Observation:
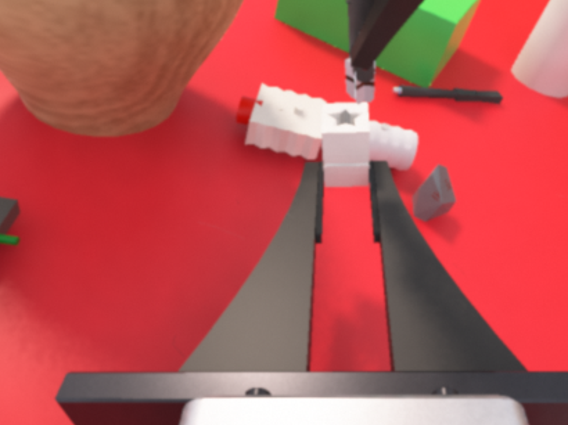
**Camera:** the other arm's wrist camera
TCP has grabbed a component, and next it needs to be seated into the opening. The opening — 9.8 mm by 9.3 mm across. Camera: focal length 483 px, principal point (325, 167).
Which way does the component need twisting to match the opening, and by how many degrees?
Clockwise, 13°
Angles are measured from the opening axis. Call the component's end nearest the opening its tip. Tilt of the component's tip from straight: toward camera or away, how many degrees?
Away, 14°
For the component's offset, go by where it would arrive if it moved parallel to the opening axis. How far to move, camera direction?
5 mm away from the camera.
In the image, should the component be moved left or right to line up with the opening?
Left
